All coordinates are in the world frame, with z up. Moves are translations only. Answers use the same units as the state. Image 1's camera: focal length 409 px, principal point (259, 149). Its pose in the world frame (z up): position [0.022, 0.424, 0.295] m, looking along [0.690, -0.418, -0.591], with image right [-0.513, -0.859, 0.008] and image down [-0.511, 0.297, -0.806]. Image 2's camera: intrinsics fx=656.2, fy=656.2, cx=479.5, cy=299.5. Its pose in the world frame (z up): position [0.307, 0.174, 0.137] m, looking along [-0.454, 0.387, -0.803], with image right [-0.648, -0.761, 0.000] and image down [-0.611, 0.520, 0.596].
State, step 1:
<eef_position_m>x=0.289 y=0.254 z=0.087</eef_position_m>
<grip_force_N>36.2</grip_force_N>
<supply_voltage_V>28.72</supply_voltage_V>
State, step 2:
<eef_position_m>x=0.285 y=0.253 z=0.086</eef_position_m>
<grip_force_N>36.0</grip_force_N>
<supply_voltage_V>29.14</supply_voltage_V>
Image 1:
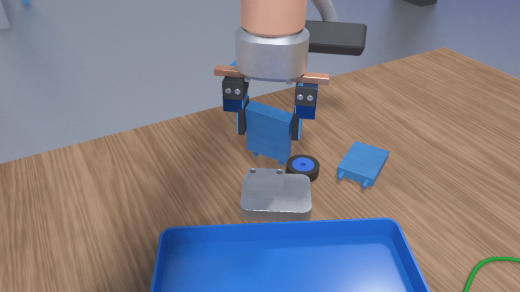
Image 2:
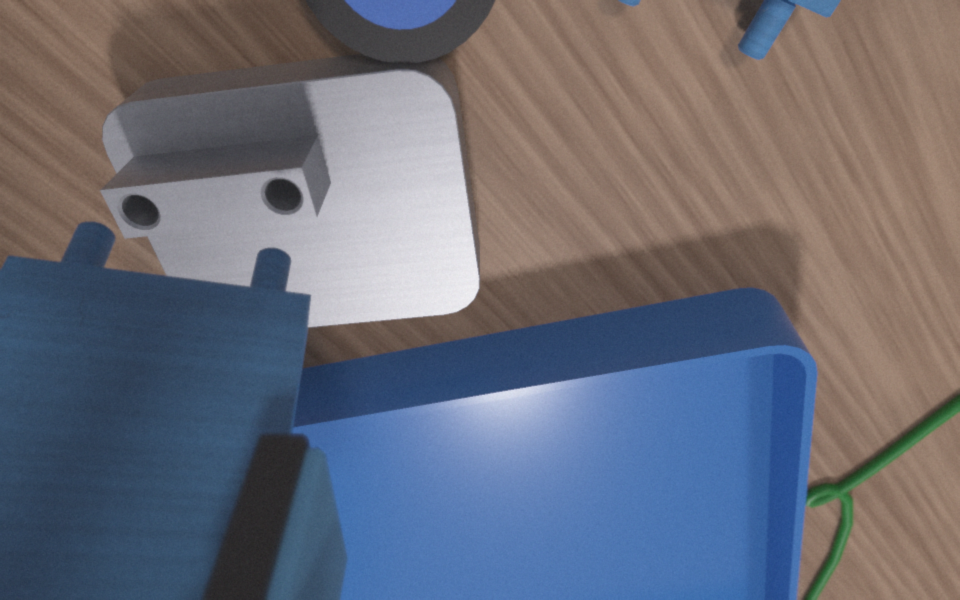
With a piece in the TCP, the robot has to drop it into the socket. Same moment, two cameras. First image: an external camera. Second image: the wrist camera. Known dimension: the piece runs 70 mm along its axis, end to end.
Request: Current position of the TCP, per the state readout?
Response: x=0.285 y=0.253 z=0.086

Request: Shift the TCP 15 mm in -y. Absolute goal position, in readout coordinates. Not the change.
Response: x=0.285 y=0.238 z=0.086

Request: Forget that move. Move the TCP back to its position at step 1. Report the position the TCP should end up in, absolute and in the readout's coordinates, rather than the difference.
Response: x=0.289 y=0.254 z=0.087
